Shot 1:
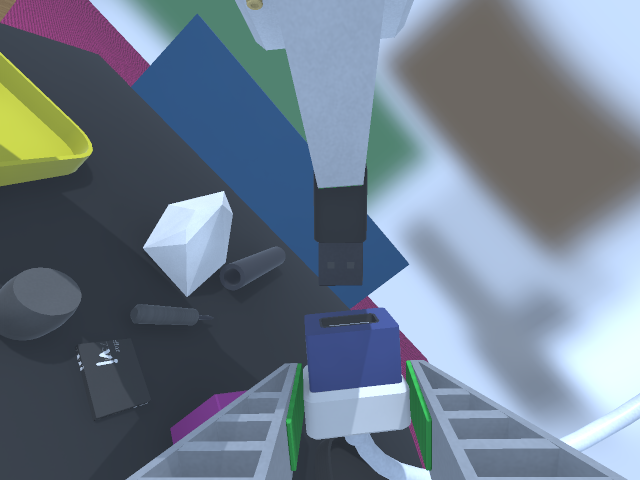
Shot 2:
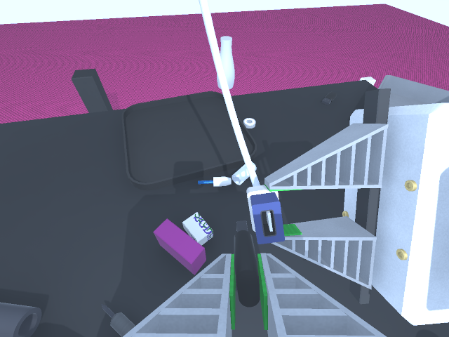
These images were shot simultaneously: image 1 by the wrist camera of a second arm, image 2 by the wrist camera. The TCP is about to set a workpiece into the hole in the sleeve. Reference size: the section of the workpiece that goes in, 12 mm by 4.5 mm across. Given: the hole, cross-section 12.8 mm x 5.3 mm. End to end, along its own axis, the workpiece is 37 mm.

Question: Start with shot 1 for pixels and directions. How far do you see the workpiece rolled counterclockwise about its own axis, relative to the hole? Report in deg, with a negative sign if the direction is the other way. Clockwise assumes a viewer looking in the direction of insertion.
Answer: -3

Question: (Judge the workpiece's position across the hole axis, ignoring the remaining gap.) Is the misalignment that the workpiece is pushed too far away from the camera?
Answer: Yes

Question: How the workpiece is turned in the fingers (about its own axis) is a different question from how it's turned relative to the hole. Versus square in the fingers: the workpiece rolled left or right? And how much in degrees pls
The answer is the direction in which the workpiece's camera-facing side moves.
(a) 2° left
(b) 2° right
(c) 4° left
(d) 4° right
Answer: d

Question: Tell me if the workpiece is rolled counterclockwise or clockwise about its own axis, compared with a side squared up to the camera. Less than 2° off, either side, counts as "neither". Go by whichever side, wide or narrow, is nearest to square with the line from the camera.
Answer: Counterclockwise
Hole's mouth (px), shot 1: (348, 320)
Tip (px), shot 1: (340, 283)
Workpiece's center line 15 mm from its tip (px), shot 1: (340, 229)
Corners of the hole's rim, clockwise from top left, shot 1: (321, 318), (372, 313), (377, 321), (322, 327)
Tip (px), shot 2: (242, 232)
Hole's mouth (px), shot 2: (268, 223)
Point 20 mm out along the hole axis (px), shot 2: (275, 247)
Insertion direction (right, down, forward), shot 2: [0.05, -0.21, 0.98]
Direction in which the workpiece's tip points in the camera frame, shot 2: [0.04, -0.14, 0.99]
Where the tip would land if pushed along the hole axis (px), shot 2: (242, 226)
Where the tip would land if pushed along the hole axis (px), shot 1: (341, 303)
